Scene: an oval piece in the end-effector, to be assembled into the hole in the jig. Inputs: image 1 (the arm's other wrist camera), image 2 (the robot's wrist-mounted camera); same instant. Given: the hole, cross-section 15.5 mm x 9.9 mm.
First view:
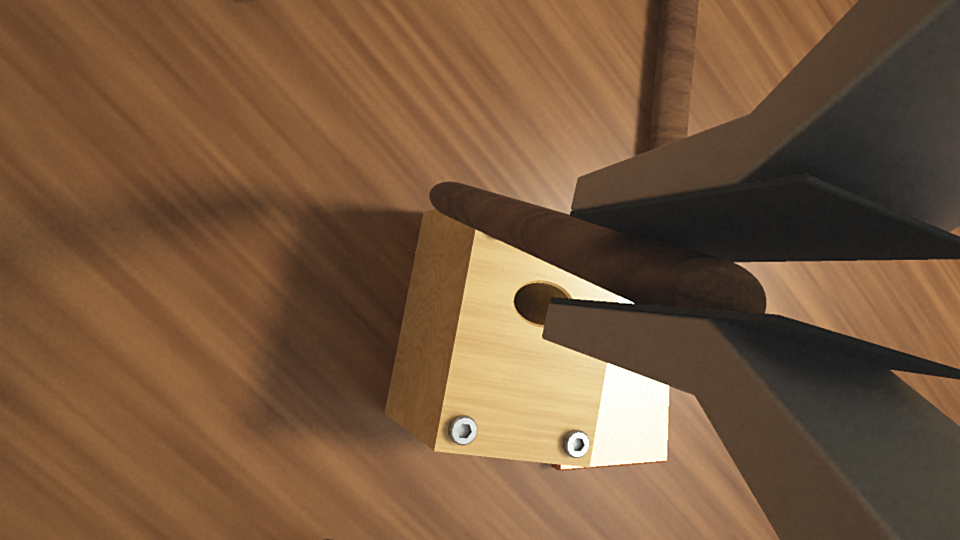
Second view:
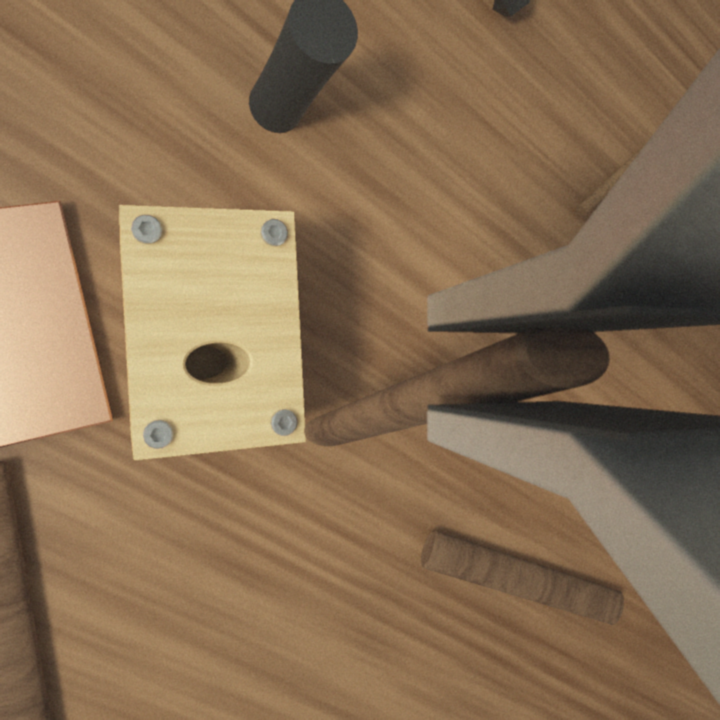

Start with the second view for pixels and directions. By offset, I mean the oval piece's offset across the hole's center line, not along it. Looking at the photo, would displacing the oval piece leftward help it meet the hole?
Yes

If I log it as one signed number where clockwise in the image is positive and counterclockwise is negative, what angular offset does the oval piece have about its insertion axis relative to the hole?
3°

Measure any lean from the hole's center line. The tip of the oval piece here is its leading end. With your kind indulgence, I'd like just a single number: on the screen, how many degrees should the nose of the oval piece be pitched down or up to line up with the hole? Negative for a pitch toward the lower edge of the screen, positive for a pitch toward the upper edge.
+12°

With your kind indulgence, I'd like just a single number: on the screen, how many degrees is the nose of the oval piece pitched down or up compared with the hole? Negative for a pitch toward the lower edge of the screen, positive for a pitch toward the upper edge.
-12°

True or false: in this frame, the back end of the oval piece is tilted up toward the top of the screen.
True

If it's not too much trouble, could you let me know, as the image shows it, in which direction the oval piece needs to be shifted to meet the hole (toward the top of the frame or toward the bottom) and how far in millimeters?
Toward the top of the frame, 17 mm

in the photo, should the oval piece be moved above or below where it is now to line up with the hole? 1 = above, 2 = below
1
